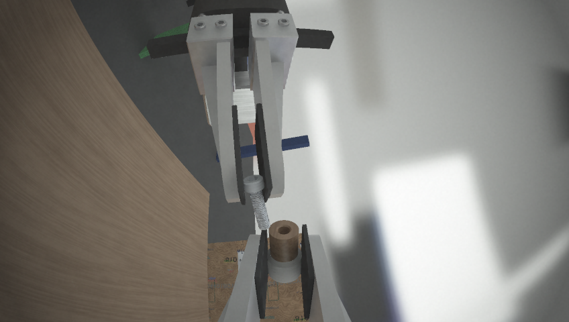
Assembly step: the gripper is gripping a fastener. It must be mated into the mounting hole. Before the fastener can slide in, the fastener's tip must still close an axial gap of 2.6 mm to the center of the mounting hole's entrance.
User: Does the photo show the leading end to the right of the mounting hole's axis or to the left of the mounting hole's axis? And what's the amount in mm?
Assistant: Left, 6.4 mm

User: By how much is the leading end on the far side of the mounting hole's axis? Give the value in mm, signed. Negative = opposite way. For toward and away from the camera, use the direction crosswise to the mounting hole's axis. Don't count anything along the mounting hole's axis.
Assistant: -1.1

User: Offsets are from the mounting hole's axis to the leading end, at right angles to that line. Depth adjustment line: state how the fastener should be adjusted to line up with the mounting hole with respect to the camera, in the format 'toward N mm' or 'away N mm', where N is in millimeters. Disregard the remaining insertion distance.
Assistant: away 1.1 mm

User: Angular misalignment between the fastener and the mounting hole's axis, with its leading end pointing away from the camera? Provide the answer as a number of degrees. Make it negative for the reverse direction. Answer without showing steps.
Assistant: -2

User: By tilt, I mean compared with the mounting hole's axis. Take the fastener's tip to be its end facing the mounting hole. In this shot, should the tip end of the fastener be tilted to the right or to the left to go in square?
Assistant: It should be tilted to the left.
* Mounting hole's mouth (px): (283, 229)
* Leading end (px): (264, 226)
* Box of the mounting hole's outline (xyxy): [277, 225, 290, 233]
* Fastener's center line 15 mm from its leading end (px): (254, 187)
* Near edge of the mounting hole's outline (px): (284, 233)
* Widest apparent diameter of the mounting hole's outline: 12 px
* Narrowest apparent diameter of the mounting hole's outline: 8 px
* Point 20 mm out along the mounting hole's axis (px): (282, 177)
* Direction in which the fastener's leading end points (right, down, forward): [0.16, 0.92, 0.37]
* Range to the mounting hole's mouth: 7.8 cm
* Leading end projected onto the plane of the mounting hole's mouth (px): (265, 232)
